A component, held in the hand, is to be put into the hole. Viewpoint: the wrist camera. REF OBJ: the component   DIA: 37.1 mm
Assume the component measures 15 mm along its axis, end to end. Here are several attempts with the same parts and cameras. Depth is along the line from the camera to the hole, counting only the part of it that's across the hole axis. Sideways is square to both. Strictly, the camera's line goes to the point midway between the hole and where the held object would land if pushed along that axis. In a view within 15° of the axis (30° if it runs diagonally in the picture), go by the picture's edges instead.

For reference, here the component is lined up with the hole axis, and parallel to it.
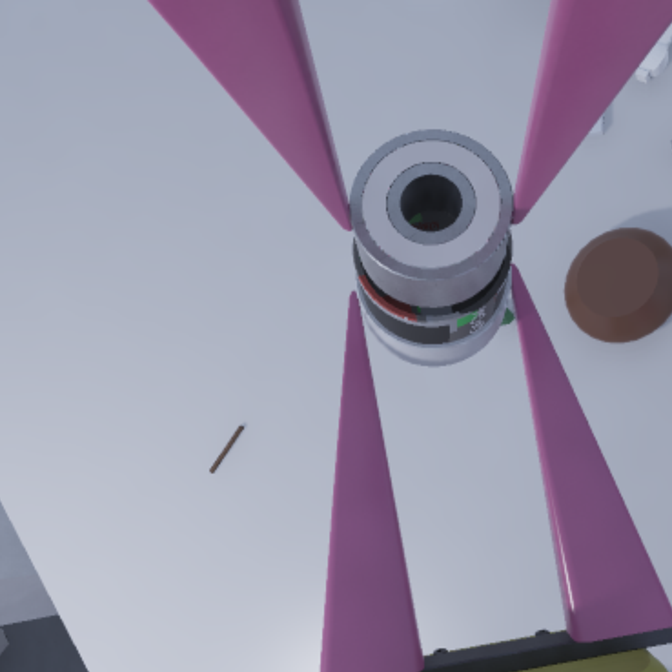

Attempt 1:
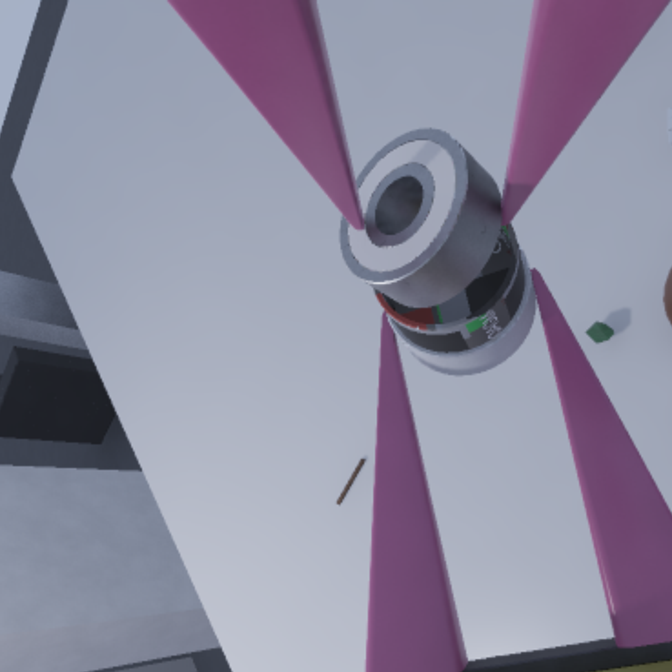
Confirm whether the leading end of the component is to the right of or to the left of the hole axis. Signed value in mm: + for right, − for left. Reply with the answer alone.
1.4
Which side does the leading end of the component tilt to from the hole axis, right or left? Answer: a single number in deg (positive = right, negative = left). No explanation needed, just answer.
19.2
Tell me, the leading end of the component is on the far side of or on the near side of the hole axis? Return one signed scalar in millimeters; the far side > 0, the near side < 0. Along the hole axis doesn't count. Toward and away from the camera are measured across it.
-3.4
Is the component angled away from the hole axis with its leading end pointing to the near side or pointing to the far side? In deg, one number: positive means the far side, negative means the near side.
-8.2
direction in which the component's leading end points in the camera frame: [0.59, 0.18, 0.79]

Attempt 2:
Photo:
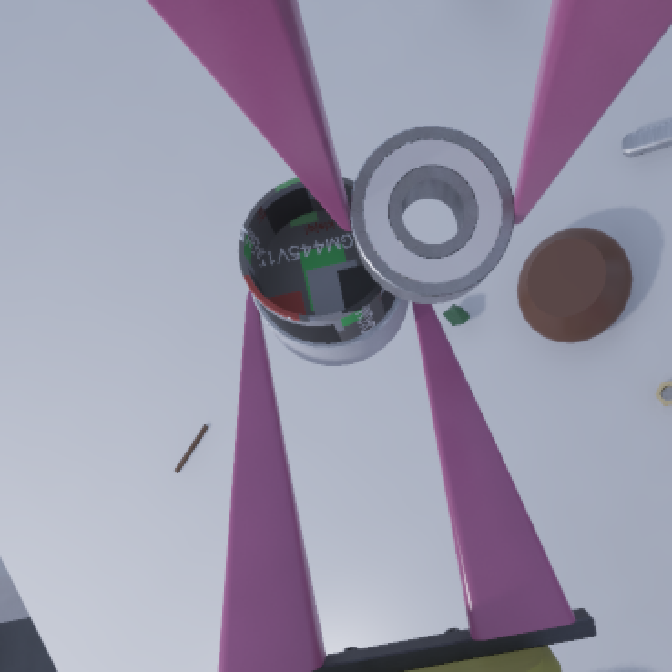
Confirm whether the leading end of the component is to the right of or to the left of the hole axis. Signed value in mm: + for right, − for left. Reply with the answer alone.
28.4
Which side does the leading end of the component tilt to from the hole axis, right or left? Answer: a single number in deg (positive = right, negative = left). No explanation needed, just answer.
-1.5
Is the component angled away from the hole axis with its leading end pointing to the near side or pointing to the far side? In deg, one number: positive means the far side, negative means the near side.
16.9
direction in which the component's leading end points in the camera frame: [-0.06, -0.12, 0.99]

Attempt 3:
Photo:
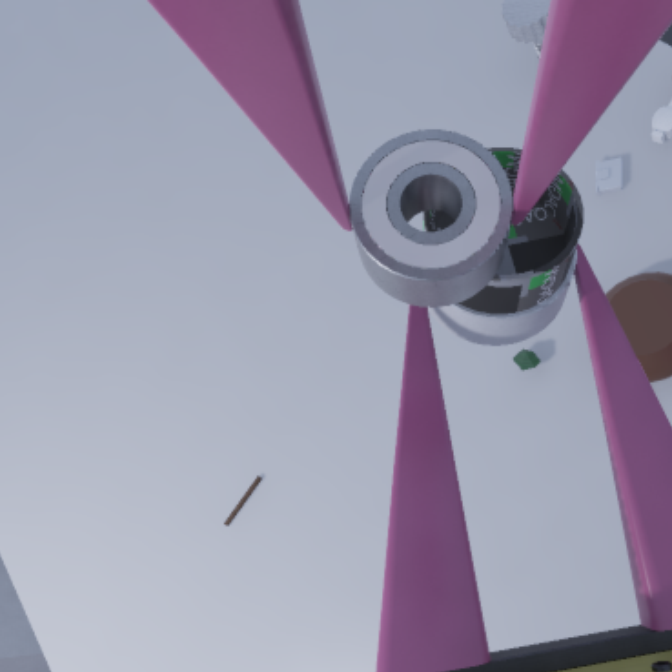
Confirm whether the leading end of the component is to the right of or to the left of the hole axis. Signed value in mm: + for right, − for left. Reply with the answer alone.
-17.5
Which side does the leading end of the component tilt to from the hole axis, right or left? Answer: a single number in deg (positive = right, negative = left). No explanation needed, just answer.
-0.4
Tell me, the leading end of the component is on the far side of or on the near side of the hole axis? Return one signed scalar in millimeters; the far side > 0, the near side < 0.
-10.8
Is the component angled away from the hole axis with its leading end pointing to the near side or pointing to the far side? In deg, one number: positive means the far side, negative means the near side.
8.1
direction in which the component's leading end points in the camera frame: [0.02, 0.16, 0.99]

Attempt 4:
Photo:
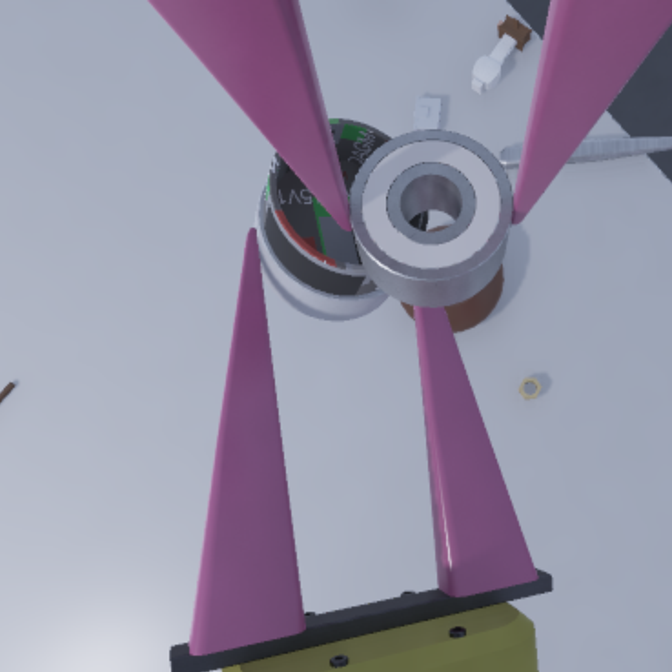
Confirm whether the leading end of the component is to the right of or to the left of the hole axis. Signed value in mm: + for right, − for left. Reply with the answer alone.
21.9
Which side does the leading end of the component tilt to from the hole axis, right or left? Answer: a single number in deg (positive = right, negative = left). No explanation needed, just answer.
18.5
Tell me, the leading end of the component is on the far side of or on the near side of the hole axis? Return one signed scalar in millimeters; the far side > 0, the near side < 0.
-2.4
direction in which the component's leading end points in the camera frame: [0.02, 0.16, 0.99]

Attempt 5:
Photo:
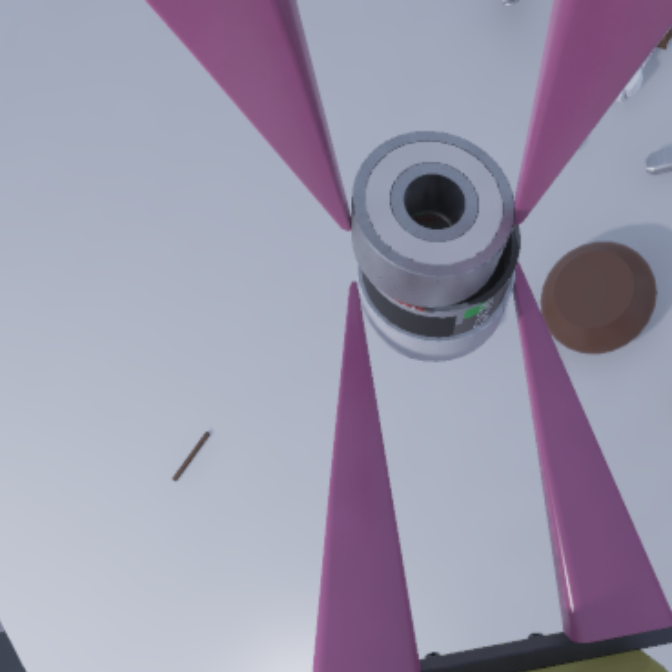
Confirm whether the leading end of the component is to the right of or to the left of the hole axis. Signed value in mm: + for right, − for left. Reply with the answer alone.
-3.2
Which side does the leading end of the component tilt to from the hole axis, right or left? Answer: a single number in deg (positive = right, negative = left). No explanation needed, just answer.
-4.1
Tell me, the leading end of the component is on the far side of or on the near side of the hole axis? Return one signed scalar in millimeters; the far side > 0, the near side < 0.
-2.0
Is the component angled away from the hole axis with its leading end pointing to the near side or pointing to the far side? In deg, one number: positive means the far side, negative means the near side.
-2.1
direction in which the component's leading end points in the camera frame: [-0.12, 0.22, 0.97]

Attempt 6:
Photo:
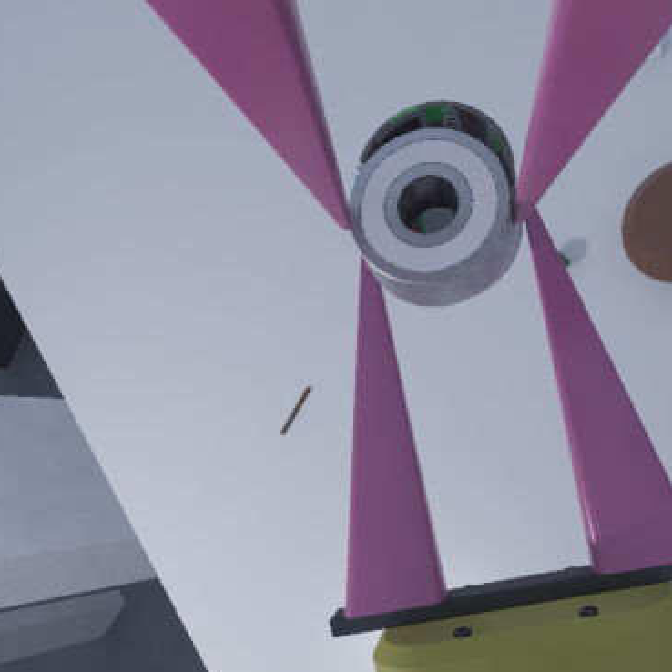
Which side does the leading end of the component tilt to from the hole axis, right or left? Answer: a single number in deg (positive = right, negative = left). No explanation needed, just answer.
0.0
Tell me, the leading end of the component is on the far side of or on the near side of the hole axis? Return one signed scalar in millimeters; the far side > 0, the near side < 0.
-16.6
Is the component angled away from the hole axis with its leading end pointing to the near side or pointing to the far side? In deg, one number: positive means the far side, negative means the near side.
0.0
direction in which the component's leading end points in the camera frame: [0.16, 0.11, 0.98]

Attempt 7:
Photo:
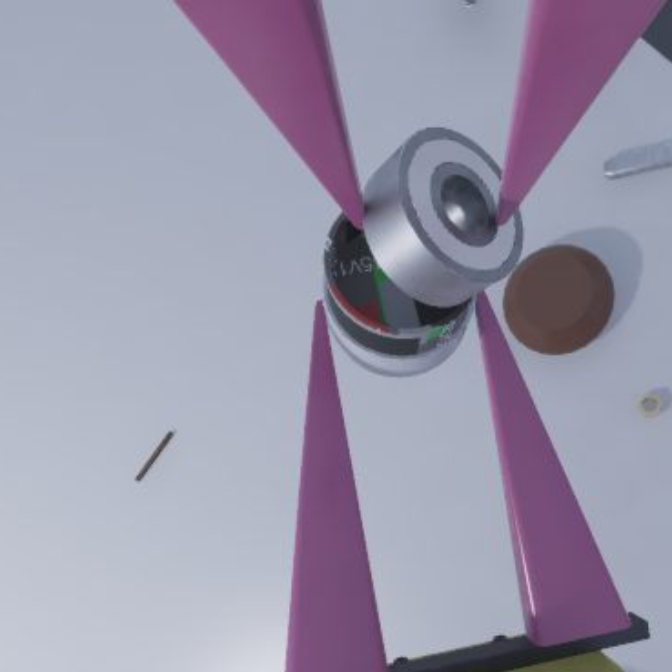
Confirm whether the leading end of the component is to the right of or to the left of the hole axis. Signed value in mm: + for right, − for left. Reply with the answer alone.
4.7
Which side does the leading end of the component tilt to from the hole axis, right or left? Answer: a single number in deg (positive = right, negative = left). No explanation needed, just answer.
-30.1
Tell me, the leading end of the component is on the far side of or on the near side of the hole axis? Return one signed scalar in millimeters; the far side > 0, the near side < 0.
2.6
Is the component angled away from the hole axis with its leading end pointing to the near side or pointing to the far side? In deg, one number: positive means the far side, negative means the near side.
-7.8
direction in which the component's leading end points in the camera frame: [-0.59, 0.19, 0.78]
